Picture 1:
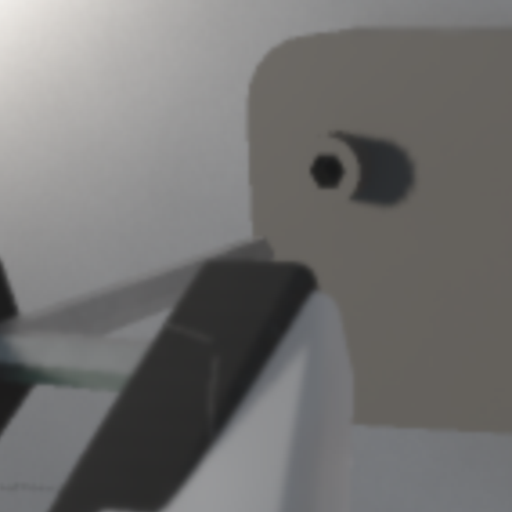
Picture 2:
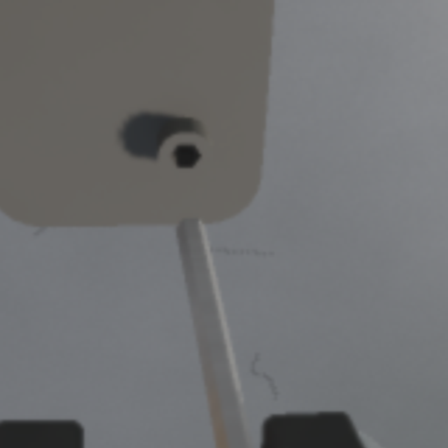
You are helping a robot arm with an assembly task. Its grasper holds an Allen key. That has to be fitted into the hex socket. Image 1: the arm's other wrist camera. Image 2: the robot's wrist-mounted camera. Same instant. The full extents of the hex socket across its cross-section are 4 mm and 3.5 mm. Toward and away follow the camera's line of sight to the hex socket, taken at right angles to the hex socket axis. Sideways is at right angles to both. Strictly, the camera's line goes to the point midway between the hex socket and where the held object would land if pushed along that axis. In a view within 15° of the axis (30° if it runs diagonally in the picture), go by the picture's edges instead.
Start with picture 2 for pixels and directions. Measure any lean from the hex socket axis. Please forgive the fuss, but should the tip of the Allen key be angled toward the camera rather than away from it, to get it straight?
No
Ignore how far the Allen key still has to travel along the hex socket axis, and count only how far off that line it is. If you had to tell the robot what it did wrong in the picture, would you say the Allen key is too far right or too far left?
I'd say it's too far left.
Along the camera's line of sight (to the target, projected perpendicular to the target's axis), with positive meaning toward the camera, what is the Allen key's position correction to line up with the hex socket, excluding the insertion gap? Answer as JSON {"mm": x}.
{"mm": -3.9}
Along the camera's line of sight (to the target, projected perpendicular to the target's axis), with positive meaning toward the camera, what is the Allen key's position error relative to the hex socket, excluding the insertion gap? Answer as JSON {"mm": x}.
{"mm": 3.9}
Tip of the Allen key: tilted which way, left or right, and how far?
3° to the left
